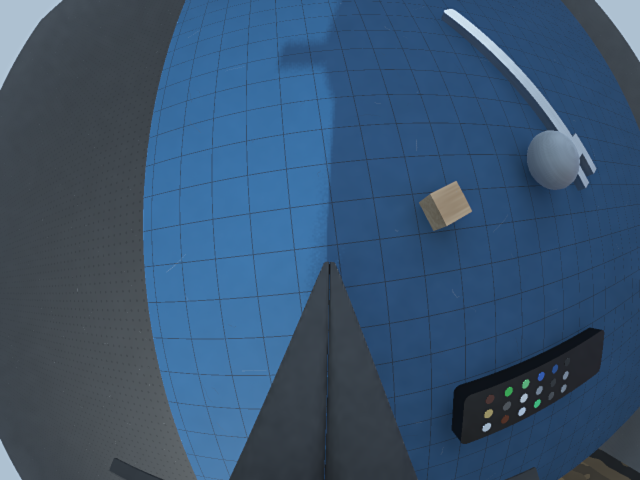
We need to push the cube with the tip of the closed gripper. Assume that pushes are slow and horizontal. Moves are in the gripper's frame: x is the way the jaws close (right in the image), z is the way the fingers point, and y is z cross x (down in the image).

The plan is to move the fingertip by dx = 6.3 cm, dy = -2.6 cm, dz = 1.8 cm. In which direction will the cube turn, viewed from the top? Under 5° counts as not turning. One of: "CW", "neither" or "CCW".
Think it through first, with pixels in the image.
The push goes from (329, 266) to (432, 213).
In the image, it goes mostly right.
The center of mass is at (444, 206).
The push's line passes through the center of mass.
Pushing right, through the center of mass, slides it with almost no turn.
Answer: neither

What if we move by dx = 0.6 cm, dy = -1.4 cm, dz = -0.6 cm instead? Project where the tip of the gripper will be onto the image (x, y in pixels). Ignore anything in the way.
(341, 250)

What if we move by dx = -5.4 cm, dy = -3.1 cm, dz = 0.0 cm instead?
(229, 215)

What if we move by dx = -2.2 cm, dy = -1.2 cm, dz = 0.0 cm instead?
(290, 247)

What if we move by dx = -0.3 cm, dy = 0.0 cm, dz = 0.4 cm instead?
(323, 262)
